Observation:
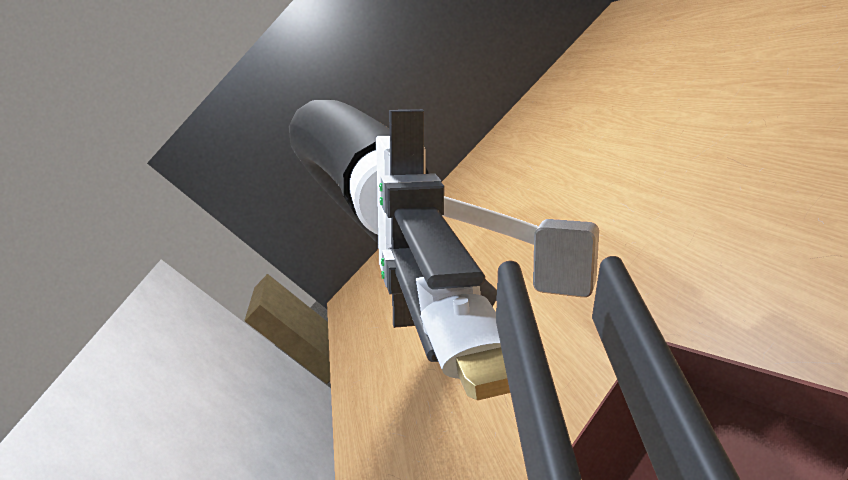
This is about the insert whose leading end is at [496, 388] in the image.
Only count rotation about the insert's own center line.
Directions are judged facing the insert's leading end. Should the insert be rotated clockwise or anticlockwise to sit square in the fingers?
Clockwise

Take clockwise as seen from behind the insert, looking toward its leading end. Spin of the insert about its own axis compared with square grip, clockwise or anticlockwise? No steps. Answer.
Clockwise
